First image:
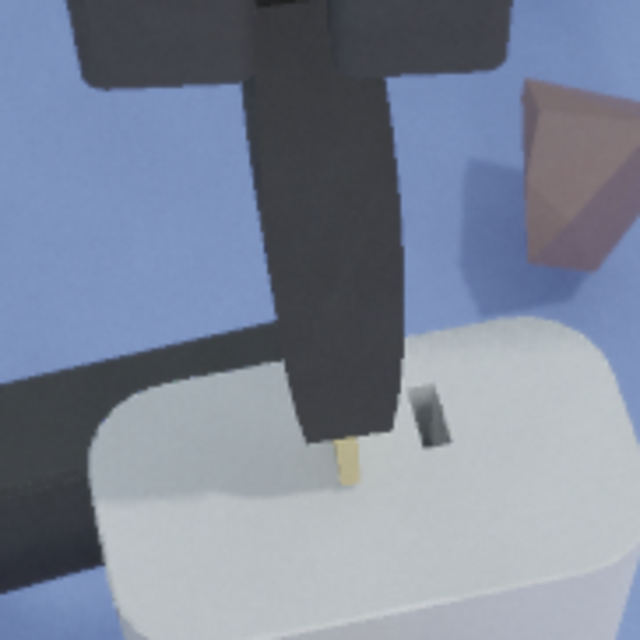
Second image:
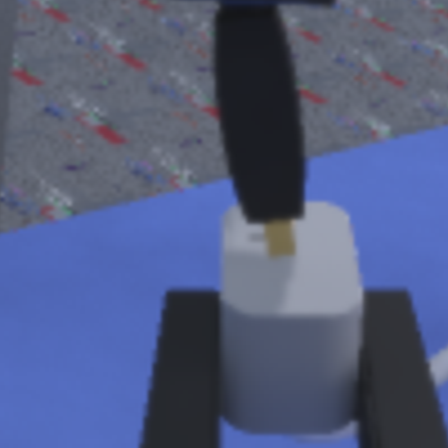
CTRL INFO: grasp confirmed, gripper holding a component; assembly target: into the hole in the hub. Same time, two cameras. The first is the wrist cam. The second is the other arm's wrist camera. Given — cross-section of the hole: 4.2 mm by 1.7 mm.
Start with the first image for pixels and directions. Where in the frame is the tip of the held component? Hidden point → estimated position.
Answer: (346,461)
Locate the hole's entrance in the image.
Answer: (428,415)
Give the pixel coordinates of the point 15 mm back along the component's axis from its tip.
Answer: (328,263)
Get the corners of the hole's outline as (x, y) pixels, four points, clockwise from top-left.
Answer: (406,388), (434,382), (451,442), (423,448)
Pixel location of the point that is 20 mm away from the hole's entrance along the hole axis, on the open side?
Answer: (442,181)
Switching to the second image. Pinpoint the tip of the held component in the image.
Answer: (282,254)
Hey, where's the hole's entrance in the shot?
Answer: (264,237)
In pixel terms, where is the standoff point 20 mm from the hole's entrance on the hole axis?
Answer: (267,95)
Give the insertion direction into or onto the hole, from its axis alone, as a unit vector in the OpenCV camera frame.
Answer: [0.00, 0.84, 0.54]
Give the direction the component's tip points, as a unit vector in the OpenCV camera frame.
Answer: [0.16, 0.82, 0.54]
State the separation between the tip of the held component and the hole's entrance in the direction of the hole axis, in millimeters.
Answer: 0
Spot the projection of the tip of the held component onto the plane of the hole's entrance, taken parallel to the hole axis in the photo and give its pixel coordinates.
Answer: (282,256)
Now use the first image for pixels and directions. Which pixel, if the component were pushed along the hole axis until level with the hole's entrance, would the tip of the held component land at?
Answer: (346,465)
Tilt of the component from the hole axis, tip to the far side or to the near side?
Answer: Near side
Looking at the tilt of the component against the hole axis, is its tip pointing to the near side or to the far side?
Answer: Near side
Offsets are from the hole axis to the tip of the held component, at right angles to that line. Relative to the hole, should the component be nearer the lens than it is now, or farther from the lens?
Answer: Farther
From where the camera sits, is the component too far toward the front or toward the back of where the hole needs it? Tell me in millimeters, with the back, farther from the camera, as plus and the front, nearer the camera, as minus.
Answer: -3 mm
